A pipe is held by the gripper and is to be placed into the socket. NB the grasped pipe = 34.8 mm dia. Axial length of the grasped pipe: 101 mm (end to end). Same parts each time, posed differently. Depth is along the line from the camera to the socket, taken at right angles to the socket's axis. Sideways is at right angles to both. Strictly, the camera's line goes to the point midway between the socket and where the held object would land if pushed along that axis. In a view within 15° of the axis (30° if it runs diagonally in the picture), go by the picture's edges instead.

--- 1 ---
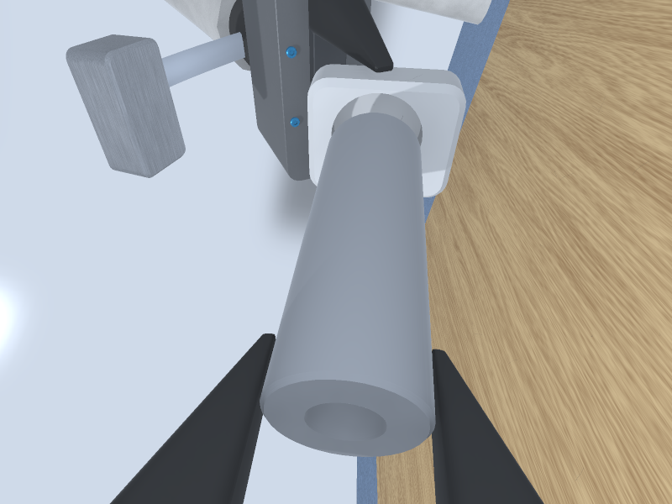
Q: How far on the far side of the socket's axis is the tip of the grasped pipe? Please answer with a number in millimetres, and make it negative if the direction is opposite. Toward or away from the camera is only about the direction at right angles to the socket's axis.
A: 2.2
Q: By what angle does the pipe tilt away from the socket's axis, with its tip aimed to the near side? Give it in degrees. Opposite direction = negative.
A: 0
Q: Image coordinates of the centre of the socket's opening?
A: (376, 137)
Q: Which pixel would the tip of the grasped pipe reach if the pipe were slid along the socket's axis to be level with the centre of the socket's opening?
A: (374, 142)

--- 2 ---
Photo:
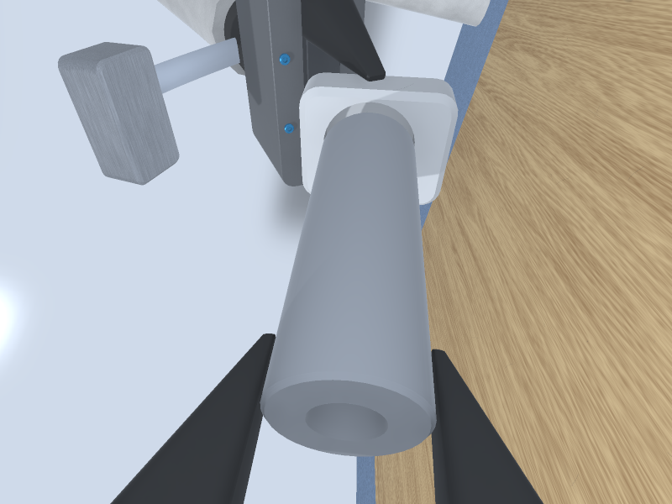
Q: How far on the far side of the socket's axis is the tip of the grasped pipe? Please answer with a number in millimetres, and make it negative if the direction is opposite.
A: 0.0
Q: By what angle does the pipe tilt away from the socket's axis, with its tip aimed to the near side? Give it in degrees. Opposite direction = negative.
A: 0
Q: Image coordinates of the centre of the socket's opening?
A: (368, 146)
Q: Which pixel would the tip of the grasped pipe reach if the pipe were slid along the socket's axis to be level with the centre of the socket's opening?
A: (368, 146)

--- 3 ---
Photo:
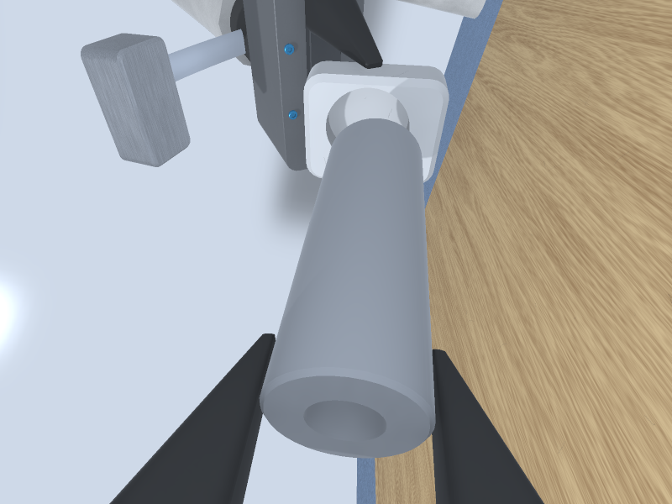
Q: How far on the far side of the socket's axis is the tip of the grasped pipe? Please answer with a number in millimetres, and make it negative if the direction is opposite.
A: 0.0
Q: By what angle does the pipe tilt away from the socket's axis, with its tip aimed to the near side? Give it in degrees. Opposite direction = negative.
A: -2
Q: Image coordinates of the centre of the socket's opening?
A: (367, 129)
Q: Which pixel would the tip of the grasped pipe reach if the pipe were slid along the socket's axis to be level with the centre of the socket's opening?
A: (376, 129)

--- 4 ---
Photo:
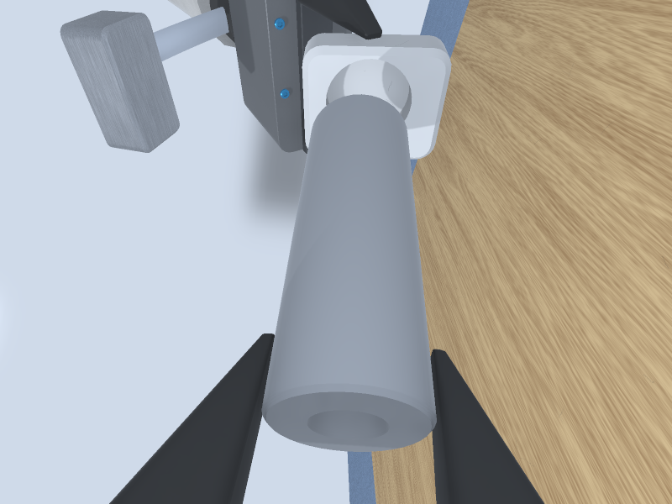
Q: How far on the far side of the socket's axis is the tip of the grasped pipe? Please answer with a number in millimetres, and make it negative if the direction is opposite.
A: -0.7
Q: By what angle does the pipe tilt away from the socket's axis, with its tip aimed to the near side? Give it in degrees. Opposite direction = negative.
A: 2
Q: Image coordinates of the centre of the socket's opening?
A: (368, 102)
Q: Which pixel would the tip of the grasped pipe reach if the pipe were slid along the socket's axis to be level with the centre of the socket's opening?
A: (357, 102)

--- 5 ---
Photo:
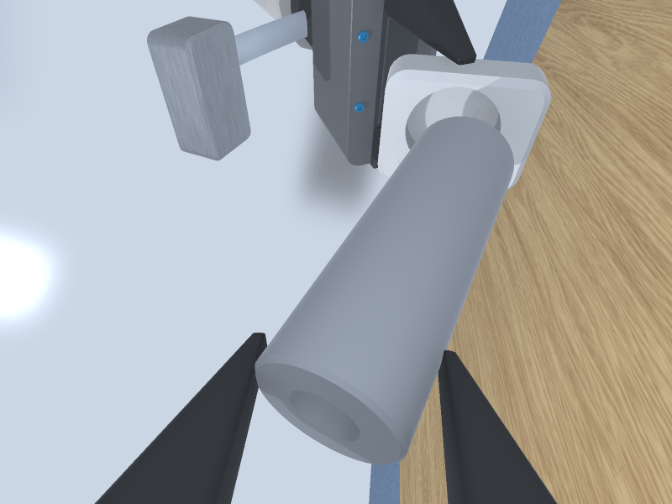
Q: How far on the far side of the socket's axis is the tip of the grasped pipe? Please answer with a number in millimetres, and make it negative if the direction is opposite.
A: 1.6
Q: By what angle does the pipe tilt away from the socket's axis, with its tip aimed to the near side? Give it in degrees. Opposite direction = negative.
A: -6
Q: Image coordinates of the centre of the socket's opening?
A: (451, 131)
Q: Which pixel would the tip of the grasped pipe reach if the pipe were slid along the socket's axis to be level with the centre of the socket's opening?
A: (459, 134)

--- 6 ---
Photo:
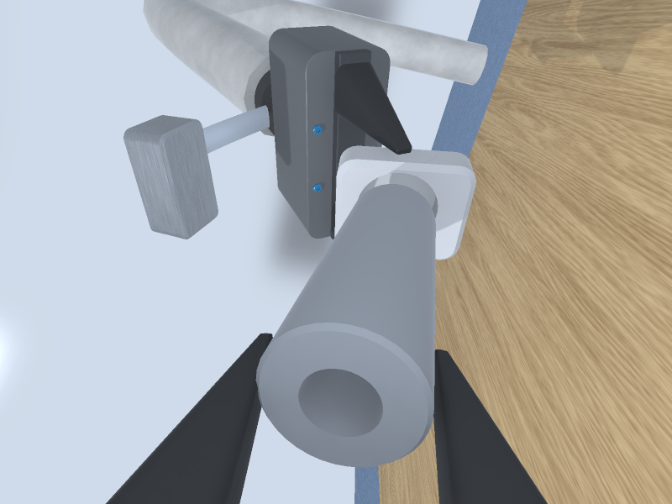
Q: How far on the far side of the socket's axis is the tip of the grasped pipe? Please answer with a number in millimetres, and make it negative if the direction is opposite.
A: -1.5
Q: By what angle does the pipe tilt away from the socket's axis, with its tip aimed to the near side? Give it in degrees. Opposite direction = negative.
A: -15
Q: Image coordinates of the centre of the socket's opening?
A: (396, 209)
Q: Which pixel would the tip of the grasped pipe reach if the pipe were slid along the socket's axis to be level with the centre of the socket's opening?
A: (391, 206)

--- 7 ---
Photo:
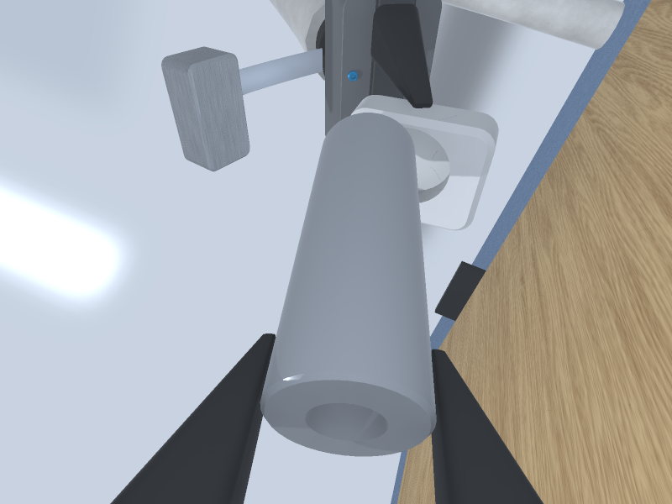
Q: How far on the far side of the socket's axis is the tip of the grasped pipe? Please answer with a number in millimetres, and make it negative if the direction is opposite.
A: -6.6
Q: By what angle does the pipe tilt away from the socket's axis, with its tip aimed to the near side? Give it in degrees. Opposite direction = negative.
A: -5
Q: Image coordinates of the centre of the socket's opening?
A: (406, 167)
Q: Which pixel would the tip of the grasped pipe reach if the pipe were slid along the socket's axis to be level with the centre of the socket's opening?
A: (380, 137)

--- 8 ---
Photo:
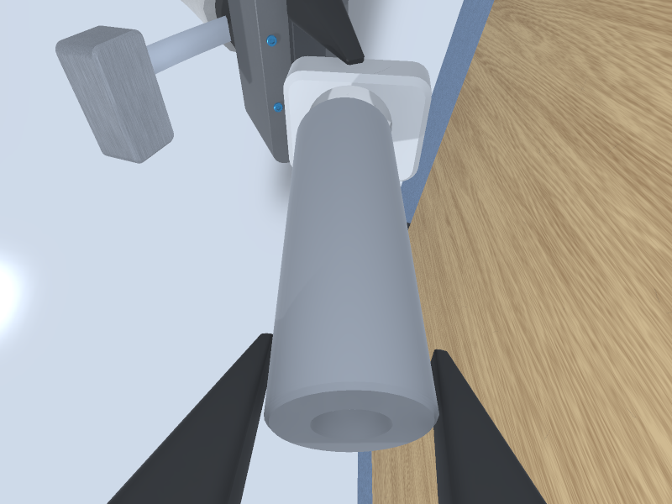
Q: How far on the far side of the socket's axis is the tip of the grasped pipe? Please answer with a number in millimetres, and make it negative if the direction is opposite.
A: -6.7
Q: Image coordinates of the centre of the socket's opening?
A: (349, 126)
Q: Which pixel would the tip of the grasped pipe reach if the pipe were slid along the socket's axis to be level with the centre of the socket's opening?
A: (348, 111)
